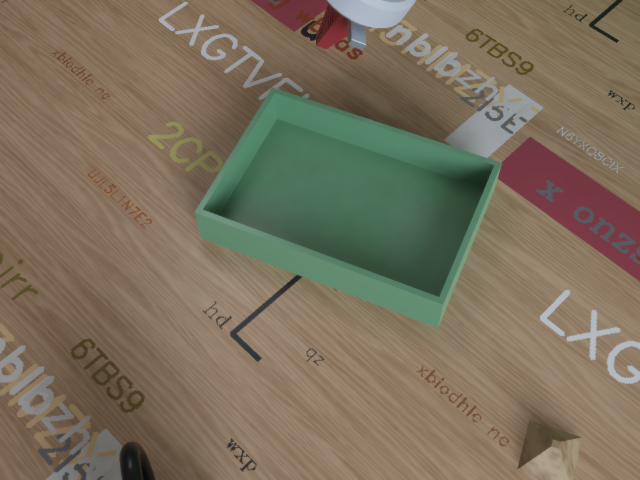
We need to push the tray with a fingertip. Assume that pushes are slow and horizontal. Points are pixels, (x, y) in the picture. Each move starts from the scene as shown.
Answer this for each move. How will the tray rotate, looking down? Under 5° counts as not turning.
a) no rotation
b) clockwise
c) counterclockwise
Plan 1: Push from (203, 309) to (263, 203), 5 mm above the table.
b
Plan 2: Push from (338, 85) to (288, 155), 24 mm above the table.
c
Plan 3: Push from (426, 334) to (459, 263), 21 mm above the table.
c
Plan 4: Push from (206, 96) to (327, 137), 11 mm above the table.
b
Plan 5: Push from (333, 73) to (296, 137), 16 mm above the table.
c
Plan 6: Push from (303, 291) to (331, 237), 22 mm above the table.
a
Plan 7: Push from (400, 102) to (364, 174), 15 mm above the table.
a
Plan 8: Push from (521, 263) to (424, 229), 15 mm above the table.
a
